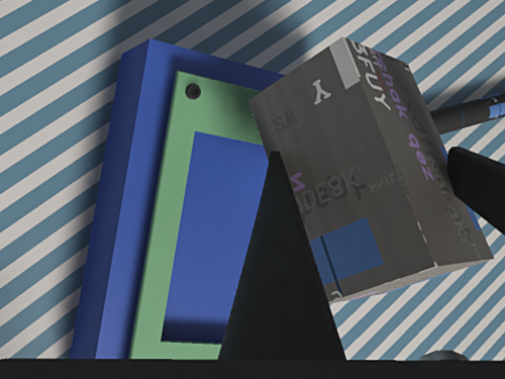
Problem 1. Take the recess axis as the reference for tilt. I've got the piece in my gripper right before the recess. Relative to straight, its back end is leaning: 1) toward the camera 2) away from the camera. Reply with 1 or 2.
2

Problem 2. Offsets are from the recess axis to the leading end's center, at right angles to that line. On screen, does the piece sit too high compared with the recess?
Yes

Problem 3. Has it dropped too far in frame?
No

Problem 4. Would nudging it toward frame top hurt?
Yes

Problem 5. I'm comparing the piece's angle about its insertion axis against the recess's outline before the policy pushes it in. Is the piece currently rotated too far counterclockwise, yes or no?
Yes.

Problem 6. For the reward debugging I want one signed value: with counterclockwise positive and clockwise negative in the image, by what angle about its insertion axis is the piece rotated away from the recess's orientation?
10.1°

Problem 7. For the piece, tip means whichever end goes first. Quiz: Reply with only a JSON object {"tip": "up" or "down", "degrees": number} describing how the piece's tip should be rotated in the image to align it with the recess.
{"tip": "up", "degrees": 30.1}

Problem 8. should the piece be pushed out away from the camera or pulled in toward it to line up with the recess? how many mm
pulled in toward the camera, 7 mm

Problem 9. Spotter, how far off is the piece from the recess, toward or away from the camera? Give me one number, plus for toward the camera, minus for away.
-7 mm
